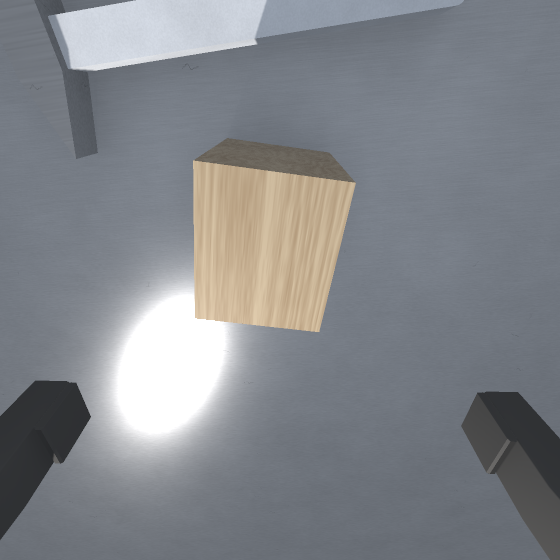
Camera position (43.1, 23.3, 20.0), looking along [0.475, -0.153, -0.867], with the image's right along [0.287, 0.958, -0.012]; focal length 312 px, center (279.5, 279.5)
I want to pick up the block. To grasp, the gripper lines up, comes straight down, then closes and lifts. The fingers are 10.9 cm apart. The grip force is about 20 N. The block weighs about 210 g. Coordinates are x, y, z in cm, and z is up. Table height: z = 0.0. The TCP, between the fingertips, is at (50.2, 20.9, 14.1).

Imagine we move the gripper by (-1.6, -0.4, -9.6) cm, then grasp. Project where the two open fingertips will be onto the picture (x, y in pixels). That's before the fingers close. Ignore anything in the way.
(162, 230) and (367, 236)

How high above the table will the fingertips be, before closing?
4.5 cm

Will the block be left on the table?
No
